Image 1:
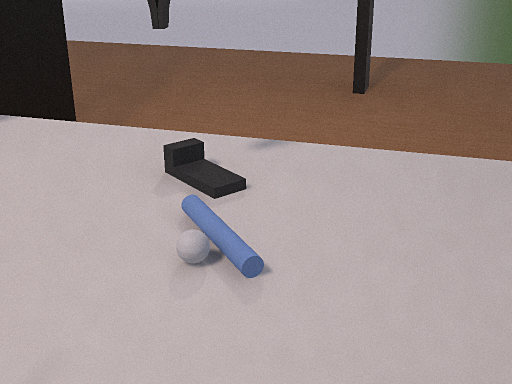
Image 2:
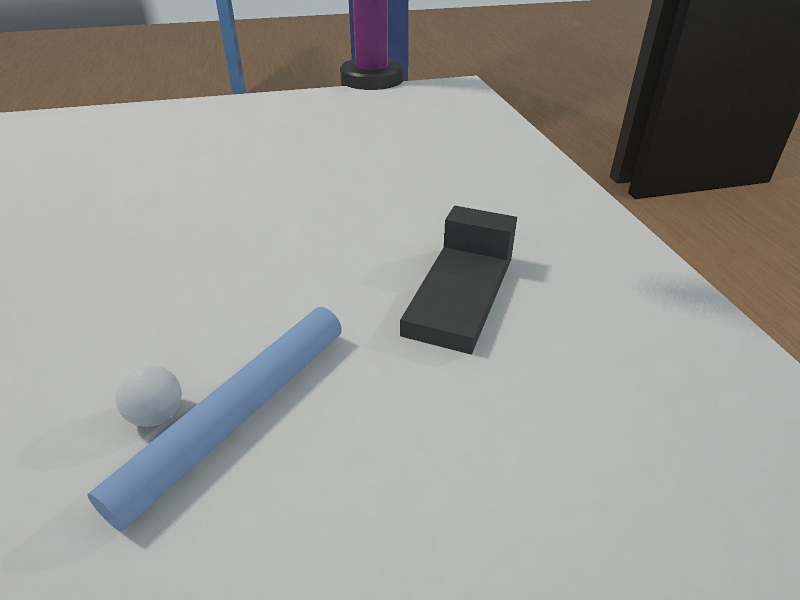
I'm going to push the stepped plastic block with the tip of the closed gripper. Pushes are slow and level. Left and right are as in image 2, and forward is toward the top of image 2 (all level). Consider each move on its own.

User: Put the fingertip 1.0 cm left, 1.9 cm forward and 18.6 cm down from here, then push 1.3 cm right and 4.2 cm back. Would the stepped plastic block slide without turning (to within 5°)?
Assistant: No

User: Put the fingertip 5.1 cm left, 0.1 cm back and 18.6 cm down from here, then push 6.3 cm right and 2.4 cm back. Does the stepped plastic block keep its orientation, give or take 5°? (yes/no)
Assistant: no

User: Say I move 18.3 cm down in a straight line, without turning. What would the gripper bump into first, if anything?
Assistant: The stepped plastic block

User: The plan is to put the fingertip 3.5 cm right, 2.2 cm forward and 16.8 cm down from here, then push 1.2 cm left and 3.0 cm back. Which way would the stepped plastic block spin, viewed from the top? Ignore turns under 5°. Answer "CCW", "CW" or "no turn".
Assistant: no turn

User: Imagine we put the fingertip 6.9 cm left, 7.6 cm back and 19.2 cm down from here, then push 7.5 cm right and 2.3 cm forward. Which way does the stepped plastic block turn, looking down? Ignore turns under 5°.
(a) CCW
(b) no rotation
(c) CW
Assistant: a

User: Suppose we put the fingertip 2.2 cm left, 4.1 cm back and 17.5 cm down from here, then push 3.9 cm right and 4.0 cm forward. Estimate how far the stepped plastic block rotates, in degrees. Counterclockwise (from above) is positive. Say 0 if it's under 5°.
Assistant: -27
